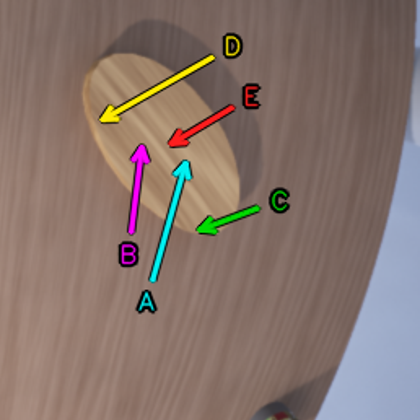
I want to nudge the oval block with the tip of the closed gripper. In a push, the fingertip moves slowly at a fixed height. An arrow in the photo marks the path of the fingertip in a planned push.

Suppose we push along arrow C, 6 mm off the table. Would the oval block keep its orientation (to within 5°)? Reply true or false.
false
